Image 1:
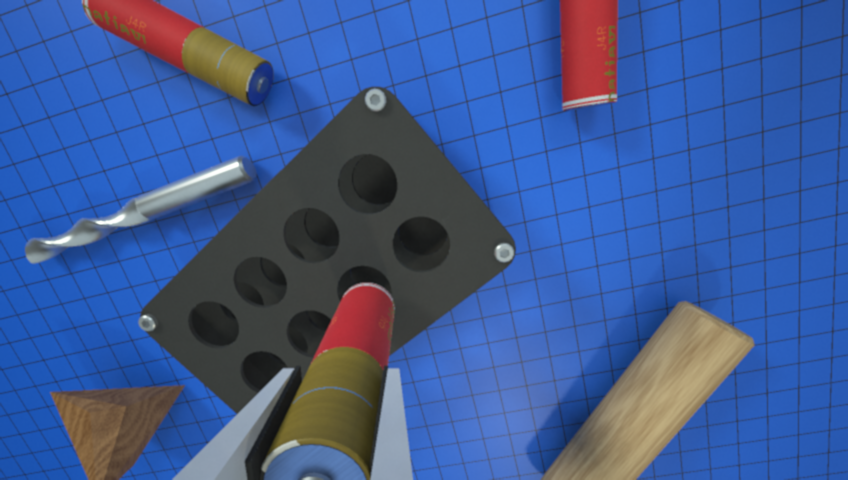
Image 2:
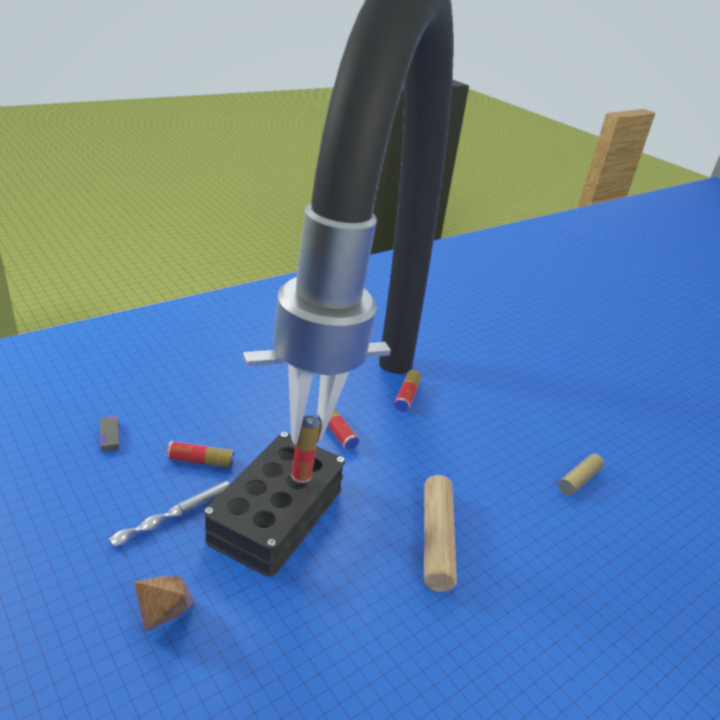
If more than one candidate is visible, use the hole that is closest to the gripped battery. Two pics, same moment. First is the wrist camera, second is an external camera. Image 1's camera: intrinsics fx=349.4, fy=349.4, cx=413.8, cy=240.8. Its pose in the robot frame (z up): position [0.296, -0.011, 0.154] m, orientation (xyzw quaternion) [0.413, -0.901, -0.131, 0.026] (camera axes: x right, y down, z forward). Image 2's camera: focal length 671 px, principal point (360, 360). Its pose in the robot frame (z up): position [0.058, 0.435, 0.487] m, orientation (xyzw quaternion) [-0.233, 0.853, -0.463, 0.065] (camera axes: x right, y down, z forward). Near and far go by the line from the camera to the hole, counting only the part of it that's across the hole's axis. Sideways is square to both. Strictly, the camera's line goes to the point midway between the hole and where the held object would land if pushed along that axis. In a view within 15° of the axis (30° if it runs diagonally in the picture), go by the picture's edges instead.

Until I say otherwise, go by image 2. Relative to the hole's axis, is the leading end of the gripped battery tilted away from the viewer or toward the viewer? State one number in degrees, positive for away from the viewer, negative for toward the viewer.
-1
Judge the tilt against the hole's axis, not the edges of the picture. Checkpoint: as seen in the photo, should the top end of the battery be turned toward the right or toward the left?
left
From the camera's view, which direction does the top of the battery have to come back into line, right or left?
Left
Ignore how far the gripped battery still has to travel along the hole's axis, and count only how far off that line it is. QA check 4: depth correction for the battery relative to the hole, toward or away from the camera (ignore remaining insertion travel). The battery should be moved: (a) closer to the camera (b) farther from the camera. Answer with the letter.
b
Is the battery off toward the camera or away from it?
toward
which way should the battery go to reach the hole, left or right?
left
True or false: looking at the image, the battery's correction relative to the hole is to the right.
False
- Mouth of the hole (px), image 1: (364, 291)
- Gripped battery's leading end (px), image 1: (367, 307)
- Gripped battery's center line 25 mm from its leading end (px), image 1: (355, 348)
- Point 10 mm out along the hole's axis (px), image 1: (358, 303)
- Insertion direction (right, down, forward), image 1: [0.06, -0.26, 0.96]
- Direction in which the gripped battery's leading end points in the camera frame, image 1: [0.00, -0.26, 0.97]
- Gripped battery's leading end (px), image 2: (301, 476)
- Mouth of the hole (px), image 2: (297, 481)
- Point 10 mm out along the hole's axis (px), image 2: (297, 473)
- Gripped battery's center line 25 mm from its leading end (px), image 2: (304, 455)
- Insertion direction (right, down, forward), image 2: [-0.10, 0.82, 0.56]
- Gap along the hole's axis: 8.2 mm
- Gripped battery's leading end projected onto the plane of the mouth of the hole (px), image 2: (300, 482)
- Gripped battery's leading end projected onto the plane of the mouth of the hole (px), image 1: (372, 297)
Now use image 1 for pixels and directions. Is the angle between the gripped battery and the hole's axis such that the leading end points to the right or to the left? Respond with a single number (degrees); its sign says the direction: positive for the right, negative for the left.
-3
